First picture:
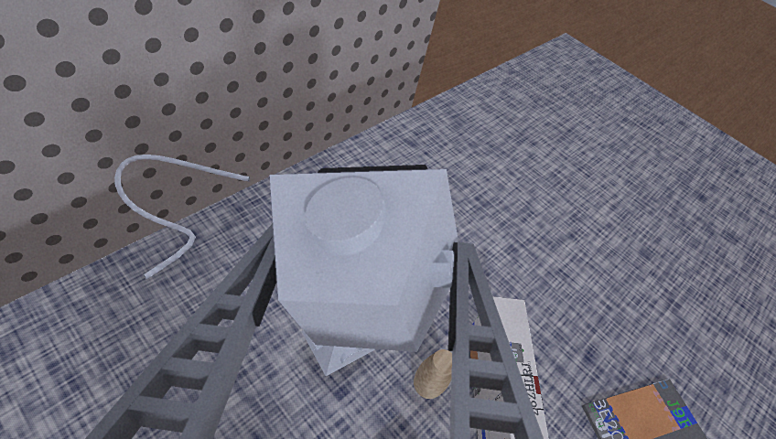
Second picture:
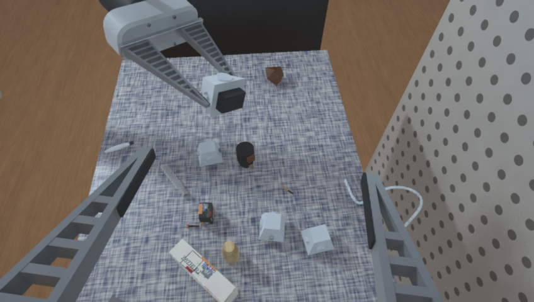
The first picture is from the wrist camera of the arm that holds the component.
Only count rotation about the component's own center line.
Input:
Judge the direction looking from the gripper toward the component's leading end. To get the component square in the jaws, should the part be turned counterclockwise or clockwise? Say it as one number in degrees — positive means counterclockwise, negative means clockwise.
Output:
-13
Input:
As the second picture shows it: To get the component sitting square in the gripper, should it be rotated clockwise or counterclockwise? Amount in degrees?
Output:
counterclockwise, 13°
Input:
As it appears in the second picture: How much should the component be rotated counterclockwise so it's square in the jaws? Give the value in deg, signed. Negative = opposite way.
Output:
13
